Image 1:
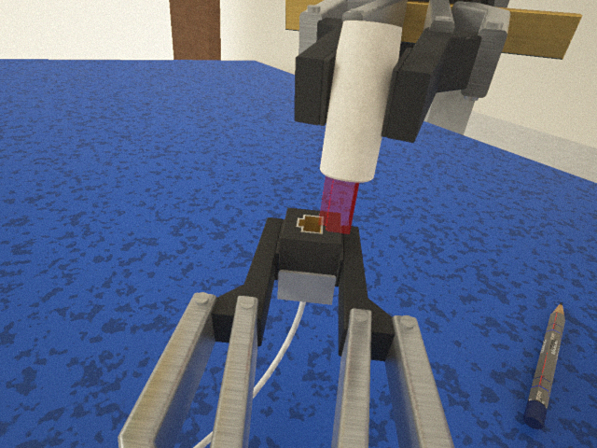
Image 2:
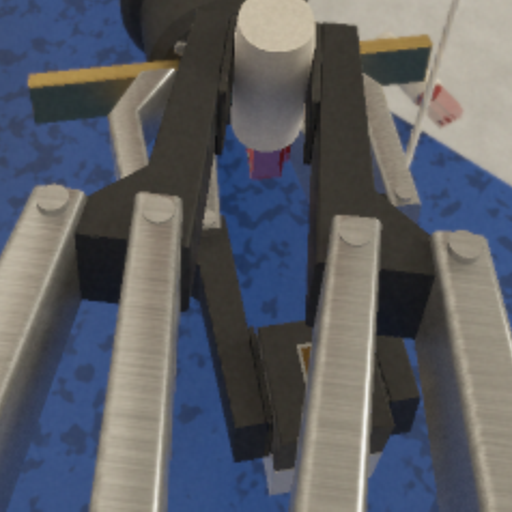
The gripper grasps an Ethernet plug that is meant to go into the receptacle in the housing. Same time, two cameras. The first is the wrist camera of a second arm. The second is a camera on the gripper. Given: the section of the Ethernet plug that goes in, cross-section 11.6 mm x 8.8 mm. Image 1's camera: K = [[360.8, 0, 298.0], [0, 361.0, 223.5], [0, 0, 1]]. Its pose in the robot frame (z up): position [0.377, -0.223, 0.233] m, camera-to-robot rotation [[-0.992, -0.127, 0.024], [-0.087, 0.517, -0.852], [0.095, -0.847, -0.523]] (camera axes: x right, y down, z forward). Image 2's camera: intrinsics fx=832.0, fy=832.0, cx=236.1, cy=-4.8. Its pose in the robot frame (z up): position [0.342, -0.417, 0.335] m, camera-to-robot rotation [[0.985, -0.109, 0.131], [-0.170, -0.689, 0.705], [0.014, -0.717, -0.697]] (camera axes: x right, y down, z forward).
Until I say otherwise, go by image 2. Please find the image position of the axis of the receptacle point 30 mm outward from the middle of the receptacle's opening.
[341, 307]
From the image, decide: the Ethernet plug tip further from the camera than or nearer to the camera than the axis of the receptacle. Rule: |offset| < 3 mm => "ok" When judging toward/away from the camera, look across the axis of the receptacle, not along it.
further
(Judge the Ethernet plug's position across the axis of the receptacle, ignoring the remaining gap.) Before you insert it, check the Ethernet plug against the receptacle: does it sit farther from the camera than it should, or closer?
Farther
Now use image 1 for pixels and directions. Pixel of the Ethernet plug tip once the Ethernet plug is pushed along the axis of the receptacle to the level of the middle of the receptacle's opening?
[327, 290]
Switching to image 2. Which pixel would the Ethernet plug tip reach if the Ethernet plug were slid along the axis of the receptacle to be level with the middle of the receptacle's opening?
[255, 216]
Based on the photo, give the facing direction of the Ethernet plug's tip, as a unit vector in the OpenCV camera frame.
[-0.03, 0.62, 0.78]
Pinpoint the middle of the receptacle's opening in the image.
[323, 373]
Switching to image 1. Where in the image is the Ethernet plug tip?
[337, 224]
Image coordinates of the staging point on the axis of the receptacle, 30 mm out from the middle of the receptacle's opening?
[319, 155]
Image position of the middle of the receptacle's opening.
[312, 224]
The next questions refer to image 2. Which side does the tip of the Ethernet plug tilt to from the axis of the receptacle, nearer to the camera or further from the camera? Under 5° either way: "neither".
further
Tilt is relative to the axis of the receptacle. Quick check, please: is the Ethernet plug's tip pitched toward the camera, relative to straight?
No
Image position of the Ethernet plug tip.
[262, 155]
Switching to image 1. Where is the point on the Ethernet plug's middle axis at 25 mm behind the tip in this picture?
[353, 136]
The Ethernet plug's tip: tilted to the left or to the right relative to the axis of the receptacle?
left
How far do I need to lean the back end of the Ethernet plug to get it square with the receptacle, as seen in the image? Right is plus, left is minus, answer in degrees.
-2°
